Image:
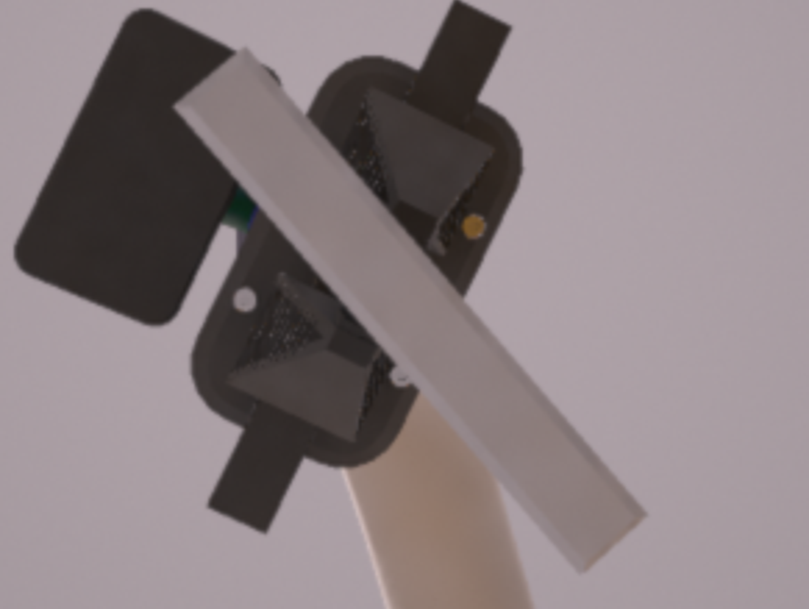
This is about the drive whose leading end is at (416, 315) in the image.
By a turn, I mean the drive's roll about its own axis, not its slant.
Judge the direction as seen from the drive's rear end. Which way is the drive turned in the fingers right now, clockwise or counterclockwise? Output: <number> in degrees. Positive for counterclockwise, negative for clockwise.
+23

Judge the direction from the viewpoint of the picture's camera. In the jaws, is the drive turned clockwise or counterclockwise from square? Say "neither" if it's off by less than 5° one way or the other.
Clockwise

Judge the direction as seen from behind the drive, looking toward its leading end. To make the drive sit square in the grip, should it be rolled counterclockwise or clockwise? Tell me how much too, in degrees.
Clockwise, 23°

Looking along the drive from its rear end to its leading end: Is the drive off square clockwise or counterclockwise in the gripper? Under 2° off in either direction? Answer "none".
Counterclockwise
